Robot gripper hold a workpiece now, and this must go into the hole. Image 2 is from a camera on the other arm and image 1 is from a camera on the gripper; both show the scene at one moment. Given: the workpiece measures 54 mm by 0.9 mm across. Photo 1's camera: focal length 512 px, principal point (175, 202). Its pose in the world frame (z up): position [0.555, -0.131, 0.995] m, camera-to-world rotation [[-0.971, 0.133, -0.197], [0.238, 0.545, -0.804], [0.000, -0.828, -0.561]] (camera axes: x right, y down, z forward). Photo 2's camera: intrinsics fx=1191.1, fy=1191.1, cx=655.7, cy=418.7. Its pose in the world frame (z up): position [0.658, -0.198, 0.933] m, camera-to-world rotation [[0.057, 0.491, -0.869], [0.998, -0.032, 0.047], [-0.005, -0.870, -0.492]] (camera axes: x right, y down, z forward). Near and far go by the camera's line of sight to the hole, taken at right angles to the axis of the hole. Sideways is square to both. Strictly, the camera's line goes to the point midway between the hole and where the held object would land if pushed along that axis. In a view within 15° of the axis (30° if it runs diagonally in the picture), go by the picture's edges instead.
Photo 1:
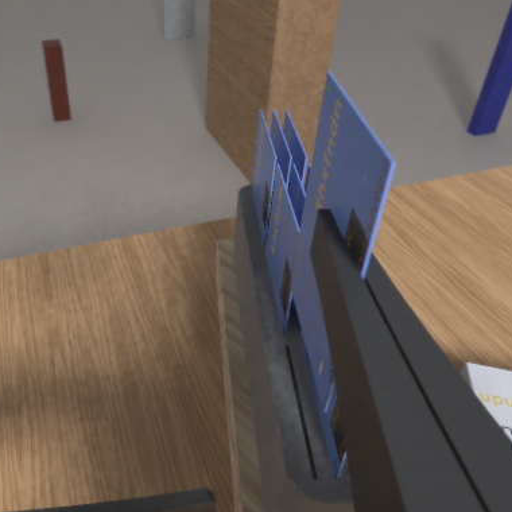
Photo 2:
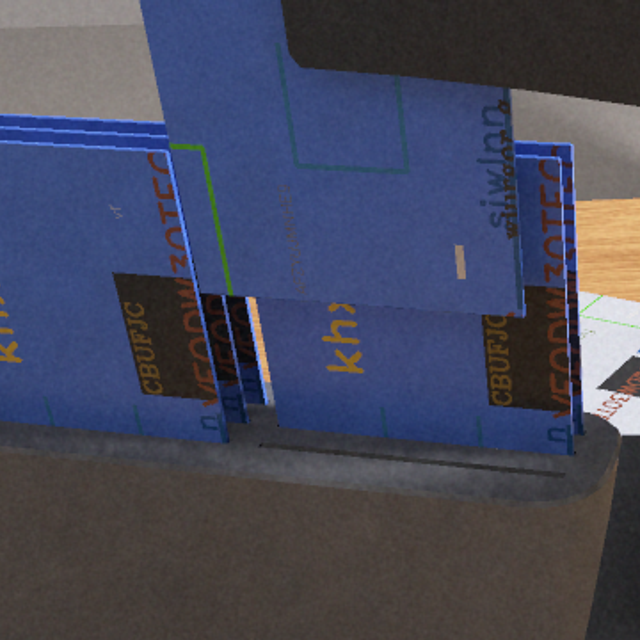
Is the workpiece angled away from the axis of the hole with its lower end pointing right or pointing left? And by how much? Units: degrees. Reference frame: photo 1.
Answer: 0°

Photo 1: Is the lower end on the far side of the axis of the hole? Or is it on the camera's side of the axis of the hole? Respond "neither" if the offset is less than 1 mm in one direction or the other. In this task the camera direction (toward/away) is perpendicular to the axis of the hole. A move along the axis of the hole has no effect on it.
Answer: far side
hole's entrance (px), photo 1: (299, 404)
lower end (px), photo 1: (306, 341)
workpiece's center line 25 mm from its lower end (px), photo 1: (317, 288)
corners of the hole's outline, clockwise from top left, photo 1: (285, 346), (288, 346), (317, 477), (312, 477)
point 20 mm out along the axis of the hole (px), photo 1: (307, 369)
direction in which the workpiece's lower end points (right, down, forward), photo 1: [0.00, 0.83, 0.56]
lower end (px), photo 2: (359, 304)
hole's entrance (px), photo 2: (408, 459)
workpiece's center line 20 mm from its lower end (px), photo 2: (342, 181)
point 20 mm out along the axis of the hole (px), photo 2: (395, 353)
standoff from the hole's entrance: 28.6 mm
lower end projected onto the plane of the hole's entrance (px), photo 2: (381, 459)
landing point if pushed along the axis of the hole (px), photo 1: (295, 393)
